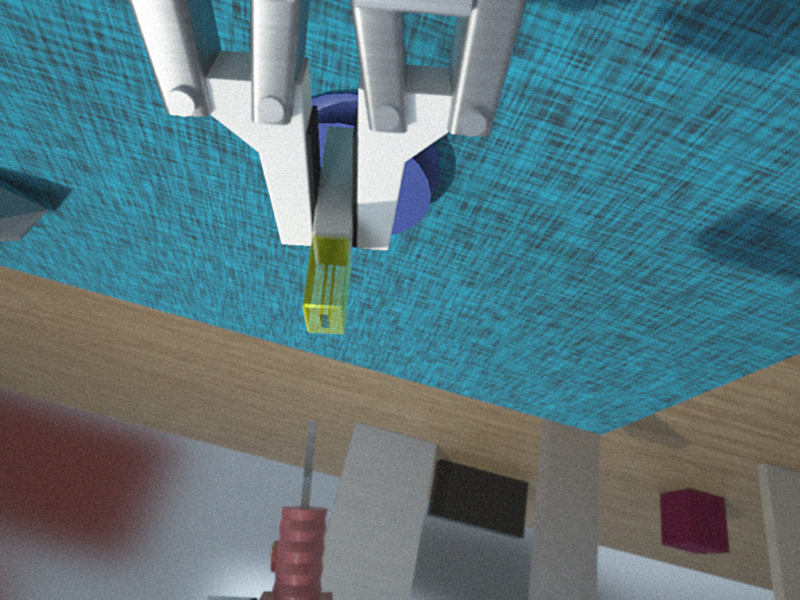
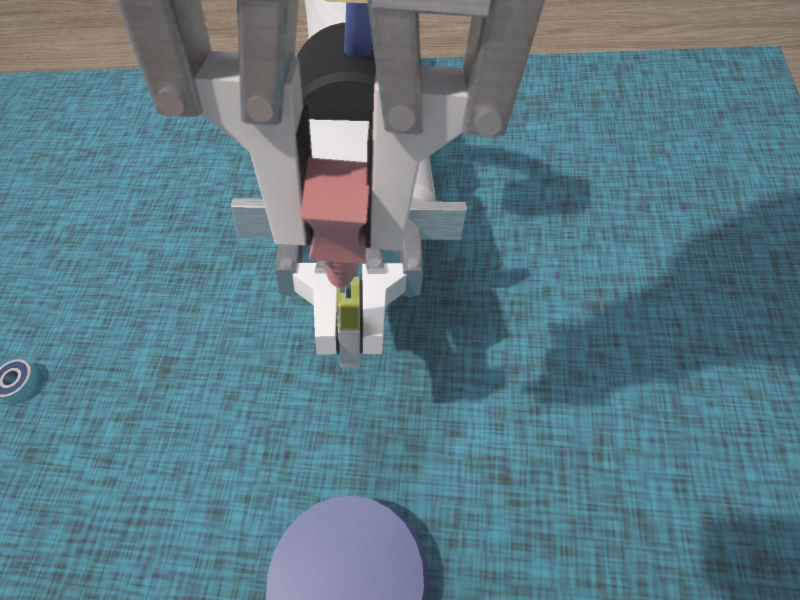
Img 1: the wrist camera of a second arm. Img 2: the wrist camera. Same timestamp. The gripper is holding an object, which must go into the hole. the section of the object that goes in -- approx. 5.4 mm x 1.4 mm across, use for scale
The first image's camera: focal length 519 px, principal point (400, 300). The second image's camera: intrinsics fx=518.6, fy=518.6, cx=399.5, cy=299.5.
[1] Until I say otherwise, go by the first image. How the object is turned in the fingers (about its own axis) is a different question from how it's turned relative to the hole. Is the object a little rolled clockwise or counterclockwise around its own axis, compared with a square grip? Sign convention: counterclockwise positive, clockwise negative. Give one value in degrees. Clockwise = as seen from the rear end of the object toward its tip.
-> -1
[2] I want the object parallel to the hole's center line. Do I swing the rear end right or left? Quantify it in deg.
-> 1° left
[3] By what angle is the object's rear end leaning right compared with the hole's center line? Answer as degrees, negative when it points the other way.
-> 1
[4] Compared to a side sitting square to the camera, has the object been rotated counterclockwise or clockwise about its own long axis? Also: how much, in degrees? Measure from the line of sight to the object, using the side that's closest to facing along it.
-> 2° counterclockwise
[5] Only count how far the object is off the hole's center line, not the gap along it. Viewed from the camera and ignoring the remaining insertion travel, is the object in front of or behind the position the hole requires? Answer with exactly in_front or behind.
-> behind
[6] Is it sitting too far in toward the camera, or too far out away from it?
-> Too far out away from it
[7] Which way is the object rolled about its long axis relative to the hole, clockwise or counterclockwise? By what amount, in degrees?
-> 4° clockwise
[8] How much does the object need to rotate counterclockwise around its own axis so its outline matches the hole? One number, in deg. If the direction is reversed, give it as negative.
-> 4
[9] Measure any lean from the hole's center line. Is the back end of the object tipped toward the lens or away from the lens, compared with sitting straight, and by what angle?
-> Away from the lens, 10°
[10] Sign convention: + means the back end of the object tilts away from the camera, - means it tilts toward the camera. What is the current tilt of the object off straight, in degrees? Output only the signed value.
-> +10
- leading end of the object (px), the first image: (312, 422)
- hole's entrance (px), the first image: (324, 321)
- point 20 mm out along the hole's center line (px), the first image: (313, 422)
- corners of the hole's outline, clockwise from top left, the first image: (319, 314), (327, 314), (329, 328), (321, 327)
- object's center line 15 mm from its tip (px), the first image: (305, 506)
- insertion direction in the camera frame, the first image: [0.03, -0.87, 0.50]
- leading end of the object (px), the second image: (343, 284)
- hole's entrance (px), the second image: (348, 291)
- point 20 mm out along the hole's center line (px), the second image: (347, 254)
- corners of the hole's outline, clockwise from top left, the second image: (346, 284), (351, 284), (350, 298), (345, 298)
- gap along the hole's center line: 17.5 mm
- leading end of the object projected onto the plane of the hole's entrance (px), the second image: (344, 314)
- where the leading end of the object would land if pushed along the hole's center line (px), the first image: (321, 340)
